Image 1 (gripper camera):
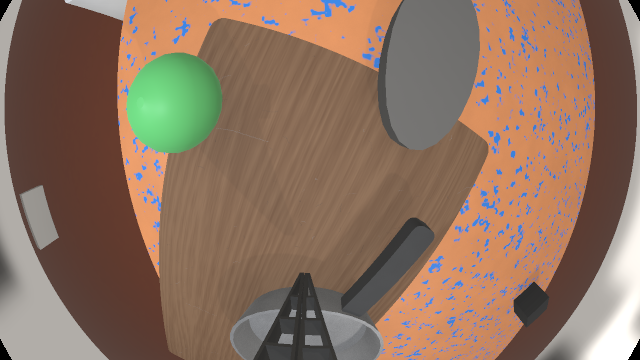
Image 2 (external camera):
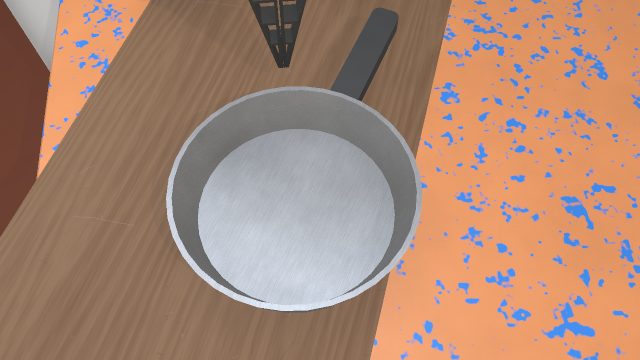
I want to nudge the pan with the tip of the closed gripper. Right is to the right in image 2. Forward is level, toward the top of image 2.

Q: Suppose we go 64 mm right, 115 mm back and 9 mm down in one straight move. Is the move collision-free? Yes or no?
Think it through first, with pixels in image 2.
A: Path of the gripper's tip: (283, 62) to (373, 201)
Height above the table: 31 mm to 22 mm
After 28 mm, a finger hits the pan at (297, 87).
Answer: No
